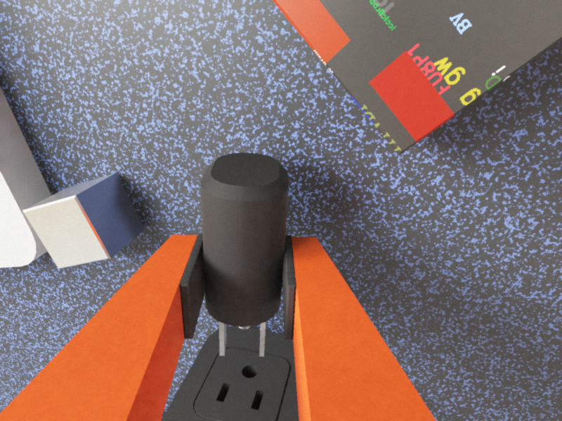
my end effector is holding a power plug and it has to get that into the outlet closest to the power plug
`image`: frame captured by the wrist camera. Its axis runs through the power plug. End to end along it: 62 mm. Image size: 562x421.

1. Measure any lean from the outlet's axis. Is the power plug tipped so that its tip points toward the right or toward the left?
Its tip points toward the left.
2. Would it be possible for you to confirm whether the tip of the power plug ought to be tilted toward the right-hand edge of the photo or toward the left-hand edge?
It ought to be tilted toward the right-hand edge.
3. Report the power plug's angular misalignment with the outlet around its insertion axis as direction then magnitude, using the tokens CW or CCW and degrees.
CCW 14
